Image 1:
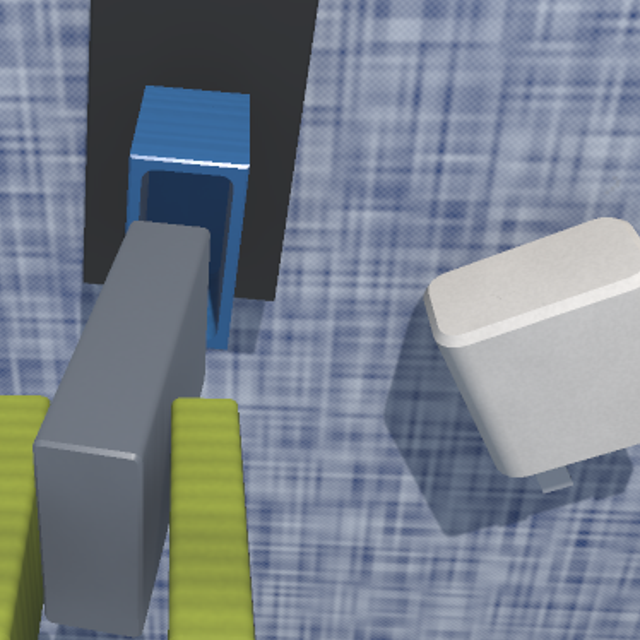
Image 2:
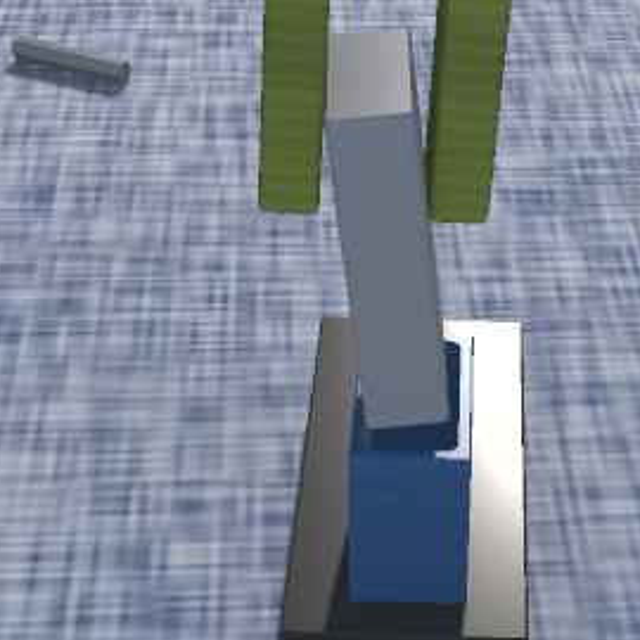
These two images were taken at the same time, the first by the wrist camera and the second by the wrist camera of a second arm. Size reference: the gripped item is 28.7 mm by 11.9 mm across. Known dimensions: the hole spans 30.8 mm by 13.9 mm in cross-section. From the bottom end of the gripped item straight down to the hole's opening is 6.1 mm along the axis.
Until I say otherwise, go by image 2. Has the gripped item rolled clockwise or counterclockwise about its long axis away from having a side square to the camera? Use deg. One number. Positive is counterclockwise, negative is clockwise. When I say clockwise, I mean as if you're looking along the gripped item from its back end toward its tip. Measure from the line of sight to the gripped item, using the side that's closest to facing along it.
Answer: -3
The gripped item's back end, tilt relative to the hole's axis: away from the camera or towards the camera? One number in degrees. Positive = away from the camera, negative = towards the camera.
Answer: 1
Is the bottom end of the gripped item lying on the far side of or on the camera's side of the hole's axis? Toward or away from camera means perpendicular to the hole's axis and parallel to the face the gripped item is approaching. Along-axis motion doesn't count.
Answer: camera's side
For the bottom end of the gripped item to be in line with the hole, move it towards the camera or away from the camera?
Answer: away
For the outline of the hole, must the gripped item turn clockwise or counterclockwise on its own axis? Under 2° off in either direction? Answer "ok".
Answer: clockwise
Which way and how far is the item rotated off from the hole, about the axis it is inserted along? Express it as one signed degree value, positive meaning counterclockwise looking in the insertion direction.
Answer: +3°
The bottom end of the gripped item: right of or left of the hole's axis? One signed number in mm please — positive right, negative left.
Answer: -1.2
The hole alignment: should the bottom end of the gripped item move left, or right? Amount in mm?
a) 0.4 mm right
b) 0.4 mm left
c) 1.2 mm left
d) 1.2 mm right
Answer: d
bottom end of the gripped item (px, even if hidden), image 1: (169, 303)
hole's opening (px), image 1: (180, 259)
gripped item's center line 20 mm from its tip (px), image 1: (141, 387)
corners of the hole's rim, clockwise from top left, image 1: (141, 168), (235, 177), (216, 341), (132, 333)
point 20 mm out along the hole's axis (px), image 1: (172, 338)
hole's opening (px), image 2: (413, 393)
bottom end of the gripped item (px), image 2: (406, 374)
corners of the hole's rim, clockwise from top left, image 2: (372, 338), (461, 341), (458, 452), (362, 449)
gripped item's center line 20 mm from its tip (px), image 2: (391, 254)
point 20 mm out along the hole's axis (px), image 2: (415, 277)
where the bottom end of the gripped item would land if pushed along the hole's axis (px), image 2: (405, 408)
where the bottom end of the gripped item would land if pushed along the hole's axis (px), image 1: (172, 280)
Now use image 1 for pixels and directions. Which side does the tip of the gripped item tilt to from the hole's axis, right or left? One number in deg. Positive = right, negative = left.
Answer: 7
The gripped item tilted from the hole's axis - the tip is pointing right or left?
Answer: right
